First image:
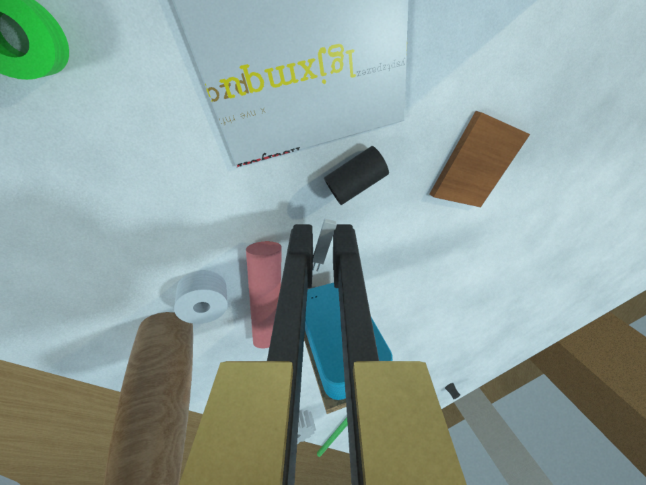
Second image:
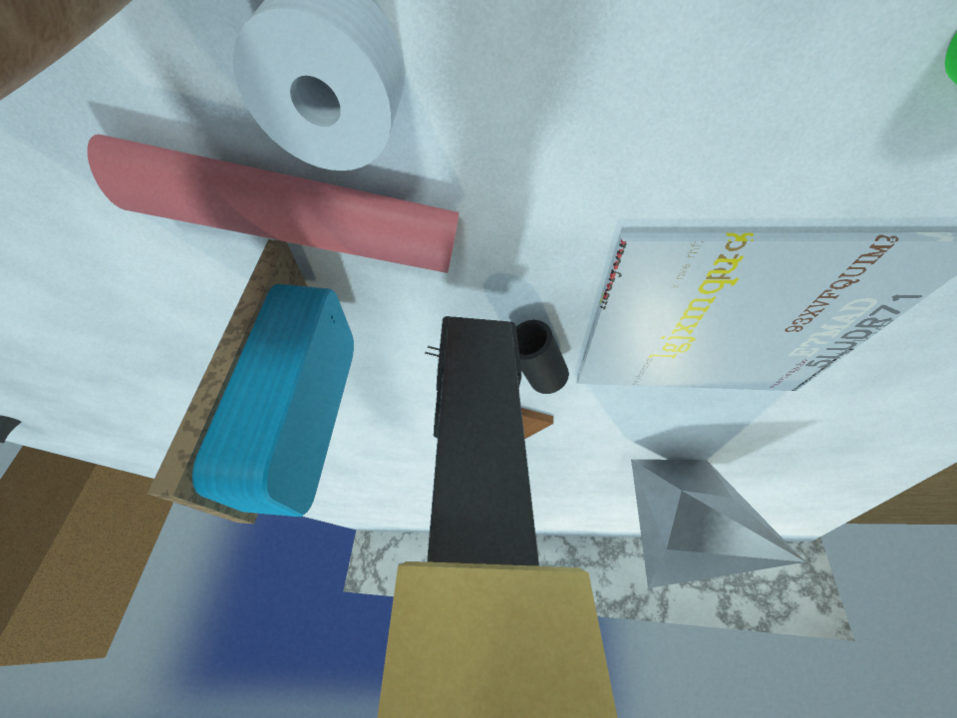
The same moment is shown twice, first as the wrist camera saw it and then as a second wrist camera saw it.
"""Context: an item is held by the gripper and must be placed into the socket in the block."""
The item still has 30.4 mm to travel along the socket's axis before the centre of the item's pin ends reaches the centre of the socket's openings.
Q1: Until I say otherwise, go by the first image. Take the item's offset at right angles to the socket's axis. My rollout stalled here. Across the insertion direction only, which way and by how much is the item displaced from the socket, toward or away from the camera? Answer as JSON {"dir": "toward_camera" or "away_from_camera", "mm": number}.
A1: {"dir": "toward_camera", "mm": 7.8}

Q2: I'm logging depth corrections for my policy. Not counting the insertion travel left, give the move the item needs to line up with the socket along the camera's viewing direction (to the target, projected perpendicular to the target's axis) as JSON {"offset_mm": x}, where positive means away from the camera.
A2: {"offset_mm": 7.8}

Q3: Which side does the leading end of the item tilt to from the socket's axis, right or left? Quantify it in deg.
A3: Left, 17.9°

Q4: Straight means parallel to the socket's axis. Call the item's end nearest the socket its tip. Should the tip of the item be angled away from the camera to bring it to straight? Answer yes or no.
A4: yes

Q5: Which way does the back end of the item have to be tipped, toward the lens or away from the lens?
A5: Toward the lens

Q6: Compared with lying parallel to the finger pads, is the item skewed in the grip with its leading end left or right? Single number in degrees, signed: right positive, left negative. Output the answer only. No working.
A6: -15.2

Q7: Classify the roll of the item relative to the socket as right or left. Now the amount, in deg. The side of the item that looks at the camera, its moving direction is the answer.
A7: Hard to tell from this view: somewhere between 32.0° left and 3.0° left. A closer look or another angle would help.
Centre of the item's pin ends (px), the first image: (314, 270)
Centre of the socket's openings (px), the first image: (314, 297)
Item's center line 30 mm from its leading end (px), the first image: (330, 222)
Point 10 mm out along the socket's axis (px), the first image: (313, 286)
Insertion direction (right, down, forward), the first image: [0.04, 0.79, 0.61]
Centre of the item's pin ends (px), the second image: (425, 349)
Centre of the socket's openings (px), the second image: (333, 319)
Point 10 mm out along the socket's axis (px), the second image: (364, 322)
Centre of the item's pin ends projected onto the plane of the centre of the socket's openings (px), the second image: (326, 340)
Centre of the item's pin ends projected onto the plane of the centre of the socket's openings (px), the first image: (317, 306)

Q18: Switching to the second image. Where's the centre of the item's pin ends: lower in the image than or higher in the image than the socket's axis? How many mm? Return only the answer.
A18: Lower, 6.7 mm
